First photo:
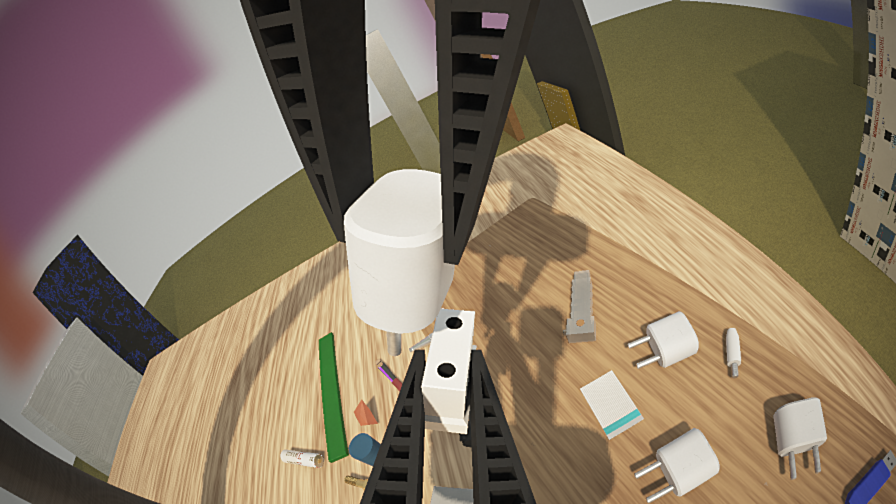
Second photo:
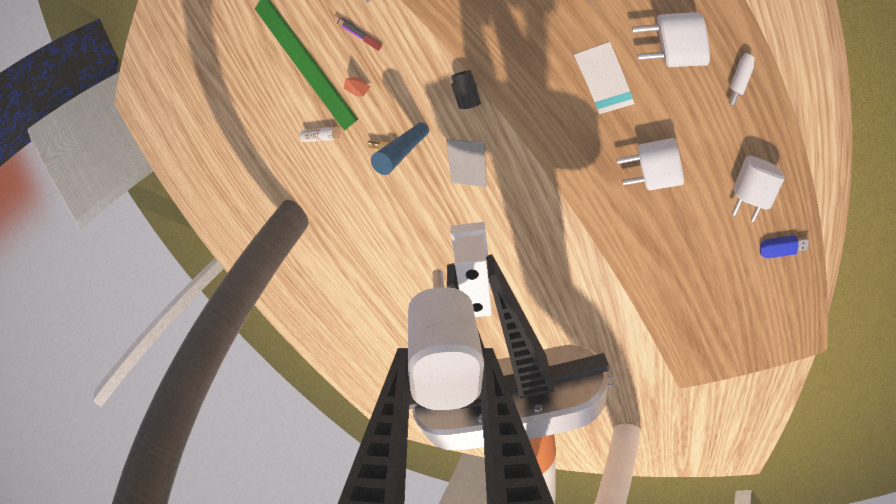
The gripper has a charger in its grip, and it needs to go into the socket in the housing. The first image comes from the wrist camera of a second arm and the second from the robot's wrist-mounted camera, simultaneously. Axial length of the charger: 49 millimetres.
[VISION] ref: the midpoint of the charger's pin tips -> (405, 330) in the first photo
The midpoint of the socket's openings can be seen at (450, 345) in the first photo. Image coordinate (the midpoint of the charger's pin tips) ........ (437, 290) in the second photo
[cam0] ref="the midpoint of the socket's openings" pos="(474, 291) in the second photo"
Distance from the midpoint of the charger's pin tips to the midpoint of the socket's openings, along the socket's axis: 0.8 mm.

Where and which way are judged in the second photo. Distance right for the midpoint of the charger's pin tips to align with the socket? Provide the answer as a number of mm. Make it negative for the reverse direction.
15.7
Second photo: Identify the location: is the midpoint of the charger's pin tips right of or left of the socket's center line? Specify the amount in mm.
Left, 15.7 mm
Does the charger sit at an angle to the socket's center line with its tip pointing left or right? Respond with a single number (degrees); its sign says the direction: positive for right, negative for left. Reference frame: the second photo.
-5
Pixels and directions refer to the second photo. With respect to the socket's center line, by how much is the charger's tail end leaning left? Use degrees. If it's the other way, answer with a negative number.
-5
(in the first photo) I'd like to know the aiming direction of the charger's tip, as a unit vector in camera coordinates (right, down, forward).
[-0.09, 0.79, 0.61]
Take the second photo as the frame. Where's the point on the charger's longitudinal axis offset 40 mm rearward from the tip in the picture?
(444, 363)
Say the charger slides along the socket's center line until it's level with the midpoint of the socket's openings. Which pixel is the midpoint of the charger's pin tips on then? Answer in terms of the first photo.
(405, 331)
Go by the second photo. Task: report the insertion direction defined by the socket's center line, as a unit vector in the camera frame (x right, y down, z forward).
[0.01, -0.57, 0.82]
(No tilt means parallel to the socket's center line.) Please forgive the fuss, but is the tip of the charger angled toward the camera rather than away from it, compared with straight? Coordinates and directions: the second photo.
No
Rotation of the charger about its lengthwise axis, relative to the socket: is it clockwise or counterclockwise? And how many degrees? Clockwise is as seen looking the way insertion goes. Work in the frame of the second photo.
Clockwise, 8°
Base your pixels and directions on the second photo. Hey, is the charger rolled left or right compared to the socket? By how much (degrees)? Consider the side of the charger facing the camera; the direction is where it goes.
Right, 8°
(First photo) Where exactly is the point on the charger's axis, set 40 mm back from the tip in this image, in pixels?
(406, 228)
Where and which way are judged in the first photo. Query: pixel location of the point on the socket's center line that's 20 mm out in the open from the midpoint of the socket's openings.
(450, 301)
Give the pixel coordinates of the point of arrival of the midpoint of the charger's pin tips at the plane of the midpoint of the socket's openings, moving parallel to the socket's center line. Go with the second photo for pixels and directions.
(438, 289)
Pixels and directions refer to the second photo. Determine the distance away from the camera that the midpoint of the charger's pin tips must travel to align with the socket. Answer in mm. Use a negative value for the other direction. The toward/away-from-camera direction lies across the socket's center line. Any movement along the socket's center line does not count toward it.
1.7
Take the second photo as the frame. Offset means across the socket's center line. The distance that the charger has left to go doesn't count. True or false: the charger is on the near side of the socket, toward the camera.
True
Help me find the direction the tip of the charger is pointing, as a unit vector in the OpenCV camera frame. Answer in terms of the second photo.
[-0.08, -0.55, 0.83]
